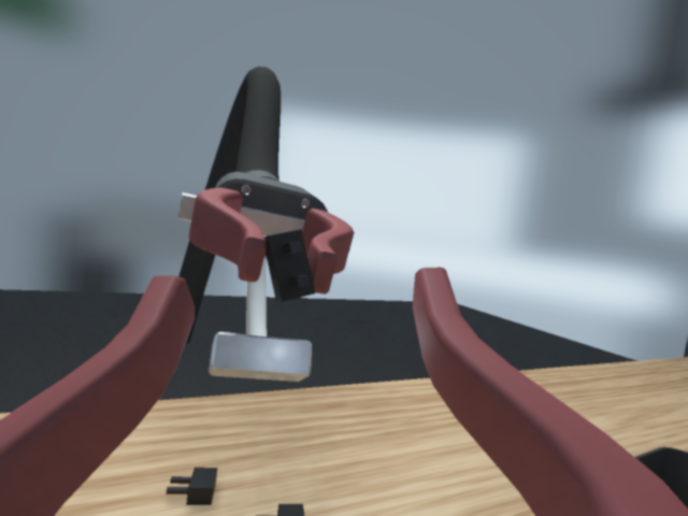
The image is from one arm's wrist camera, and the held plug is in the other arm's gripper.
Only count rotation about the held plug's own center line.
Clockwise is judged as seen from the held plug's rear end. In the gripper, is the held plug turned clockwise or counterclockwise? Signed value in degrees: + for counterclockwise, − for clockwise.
-22.8
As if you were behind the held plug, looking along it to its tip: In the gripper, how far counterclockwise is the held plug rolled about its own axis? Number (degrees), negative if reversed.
-22.8
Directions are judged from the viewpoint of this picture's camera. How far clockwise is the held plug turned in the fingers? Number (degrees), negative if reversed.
-22.8
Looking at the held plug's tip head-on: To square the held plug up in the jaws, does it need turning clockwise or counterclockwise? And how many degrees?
22.8° clockwise
